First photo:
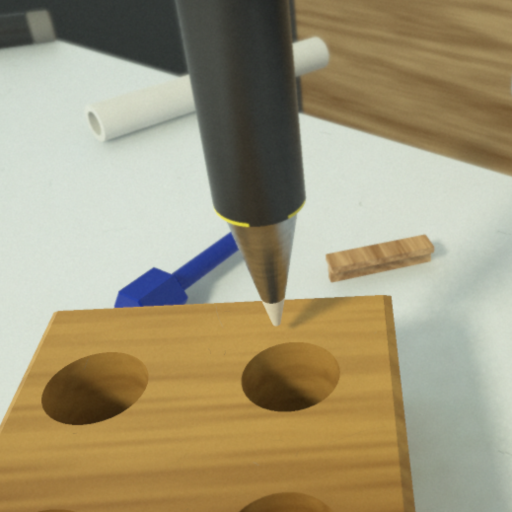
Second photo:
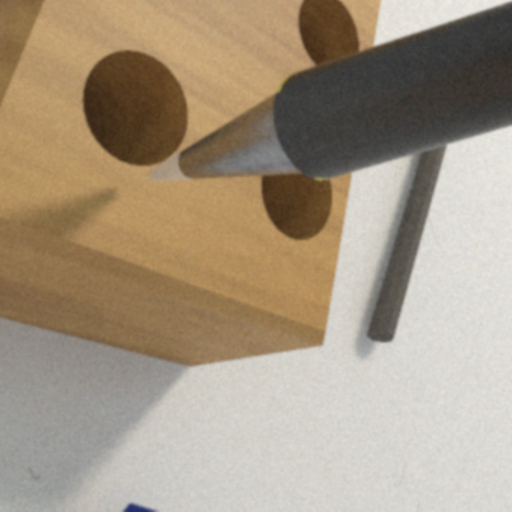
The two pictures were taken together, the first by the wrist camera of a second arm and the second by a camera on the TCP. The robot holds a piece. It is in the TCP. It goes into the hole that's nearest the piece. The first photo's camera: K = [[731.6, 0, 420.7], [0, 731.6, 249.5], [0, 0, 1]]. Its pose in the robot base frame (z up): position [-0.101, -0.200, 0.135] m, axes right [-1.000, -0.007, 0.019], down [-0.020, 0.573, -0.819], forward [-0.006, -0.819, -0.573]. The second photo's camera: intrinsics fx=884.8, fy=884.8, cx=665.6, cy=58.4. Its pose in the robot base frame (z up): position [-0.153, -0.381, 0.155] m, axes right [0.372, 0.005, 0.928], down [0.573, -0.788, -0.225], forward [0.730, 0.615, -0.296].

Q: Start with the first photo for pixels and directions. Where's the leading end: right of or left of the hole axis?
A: Left
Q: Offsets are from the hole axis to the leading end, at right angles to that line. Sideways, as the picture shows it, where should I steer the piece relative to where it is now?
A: Further right
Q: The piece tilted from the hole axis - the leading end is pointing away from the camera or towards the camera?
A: Away
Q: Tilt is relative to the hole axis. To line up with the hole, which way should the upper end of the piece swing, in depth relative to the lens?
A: Away from the lens
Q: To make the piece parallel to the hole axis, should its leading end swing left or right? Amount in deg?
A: 0°
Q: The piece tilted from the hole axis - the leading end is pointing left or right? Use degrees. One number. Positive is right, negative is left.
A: 0
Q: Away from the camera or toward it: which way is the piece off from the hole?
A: away
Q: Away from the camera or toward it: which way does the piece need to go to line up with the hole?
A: toward
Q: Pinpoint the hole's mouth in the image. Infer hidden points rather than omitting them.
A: [291, 375]
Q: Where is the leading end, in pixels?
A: [276, 323]
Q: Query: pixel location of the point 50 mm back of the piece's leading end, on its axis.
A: [246, 95]
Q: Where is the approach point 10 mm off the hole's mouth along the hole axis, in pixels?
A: [286, 335]
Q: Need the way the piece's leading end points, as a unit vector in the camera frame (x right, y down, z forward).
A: [-0.03, 0.78, 0.62]
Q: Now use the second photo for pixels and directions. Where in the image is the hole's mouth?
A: [138, 107]
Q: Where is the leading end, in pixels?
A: [152, 175]
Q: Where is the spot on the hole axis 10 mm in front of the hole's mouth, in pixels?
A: [187, 94]
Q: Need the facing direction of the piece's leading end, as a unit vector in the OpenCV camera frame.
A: [-0.92, 0.27, 0.26]
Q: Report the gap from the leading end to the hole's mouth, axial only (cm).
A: 0.37 cm
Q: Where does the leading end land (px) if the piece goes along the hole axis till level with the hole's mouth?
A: [134, 180]
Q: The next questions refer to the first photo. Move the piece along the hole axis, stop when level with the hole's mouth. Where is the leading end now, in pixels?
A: [278, 336]
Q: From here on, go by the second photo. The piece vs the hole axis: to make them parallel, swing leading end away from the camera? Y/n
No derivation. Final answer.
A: Yes
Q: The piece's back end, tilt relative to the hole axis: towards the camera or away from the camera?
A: Away
